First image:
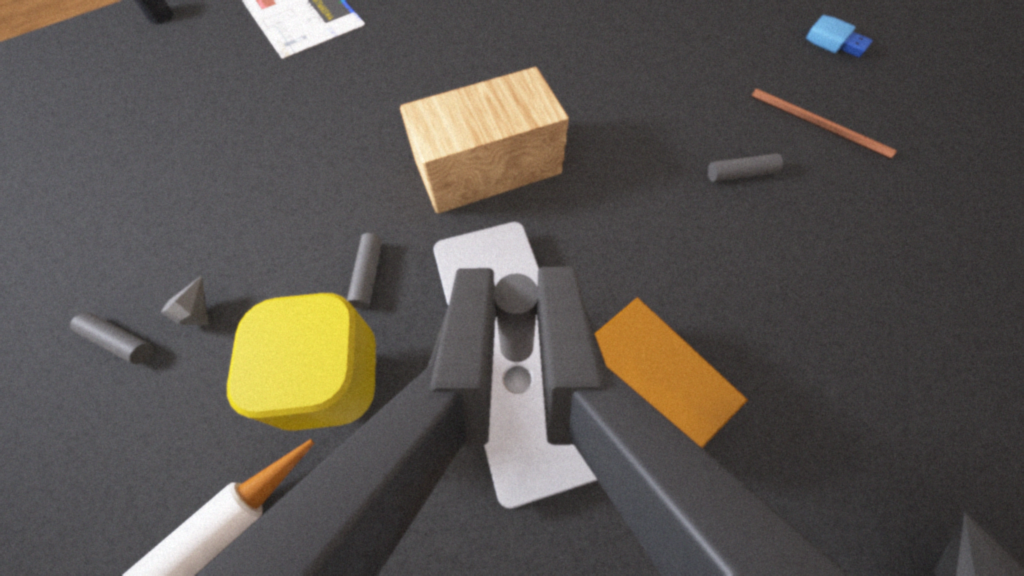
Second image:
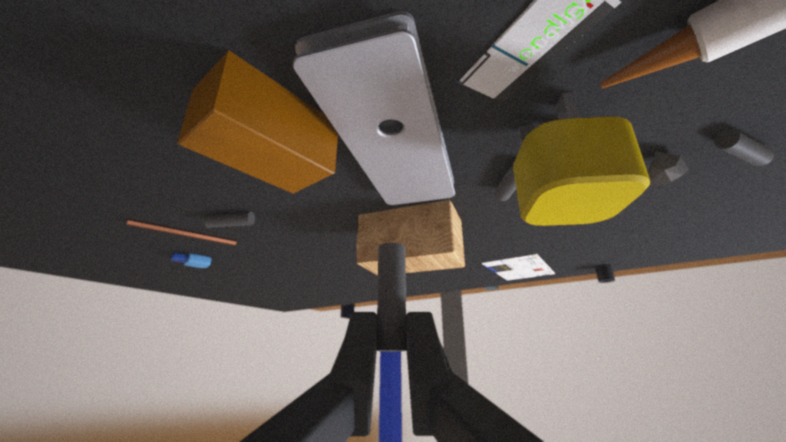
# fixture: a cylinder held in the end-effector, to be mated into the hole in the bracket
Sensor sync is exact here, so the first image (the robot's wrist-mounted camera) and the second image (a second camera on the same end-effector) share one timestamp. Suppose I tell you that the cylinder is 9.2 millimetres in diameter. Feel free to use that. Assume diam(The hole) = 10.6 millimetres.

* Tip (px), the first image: (516, 346)
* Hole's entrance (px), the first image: (517, 378)
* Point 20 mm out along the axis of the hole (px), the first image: (517, 362)
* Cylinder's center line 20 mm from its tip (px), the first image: (516, 317)
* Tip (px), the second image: (391, 247)
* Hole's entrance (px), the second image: (391, 129)
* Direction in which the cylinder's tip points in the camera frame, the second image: [0.00, -0.92, 0.39]
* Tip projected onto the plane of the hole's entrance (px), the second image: (391, 120)
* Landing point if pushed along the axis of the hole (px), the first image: (517, 392)

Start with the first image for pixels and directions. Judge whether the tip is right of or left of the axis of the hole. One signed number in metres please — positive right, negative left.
-0.0003

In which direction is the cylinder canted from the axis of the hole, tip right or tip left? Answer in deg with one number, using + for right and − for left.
0

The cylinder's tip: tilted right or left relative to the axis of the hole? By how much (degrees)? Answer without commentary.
0°

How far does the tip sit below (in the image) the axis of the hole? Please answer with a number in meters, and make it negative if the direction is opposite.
+0.0056

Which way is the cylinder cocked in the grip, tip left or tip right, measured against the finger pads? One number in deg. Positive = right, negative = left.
0
